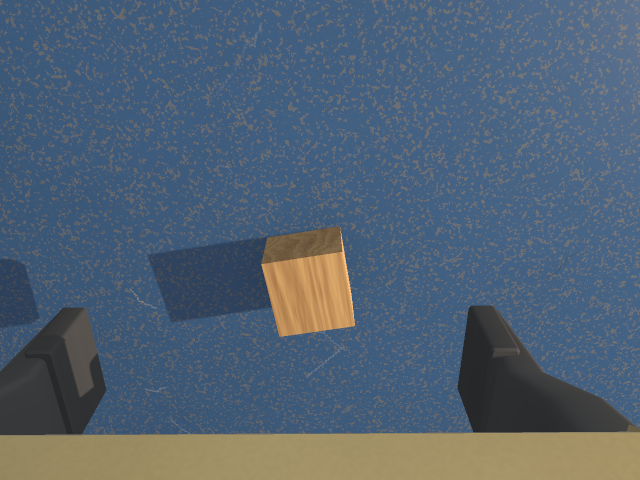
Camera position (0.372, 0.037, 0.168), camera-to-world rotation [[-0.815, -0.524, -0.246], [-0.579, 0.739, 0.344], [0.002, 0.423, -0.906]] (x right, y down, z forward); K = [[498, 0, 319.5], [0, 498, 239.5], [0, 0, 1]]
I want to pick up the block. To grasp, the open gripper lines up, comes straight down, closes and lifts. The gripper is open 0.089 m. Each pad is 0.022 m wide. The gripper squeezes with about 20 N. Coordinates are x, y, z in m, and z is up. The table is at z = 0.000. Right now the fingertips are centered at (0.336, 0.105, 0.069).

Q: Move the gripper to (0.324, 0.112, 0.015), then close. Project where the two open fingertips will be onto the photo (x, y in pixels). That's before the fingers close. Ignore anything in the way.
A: (183, 286) and (434, 284)

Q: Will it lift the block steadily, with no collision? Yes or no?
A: Yes
